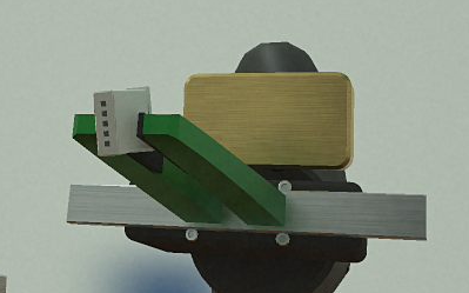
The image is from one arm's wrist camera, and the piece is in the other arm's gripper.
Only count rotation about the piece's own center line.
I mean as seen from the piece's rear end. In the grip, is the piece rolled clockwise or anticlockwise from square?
Clockwise
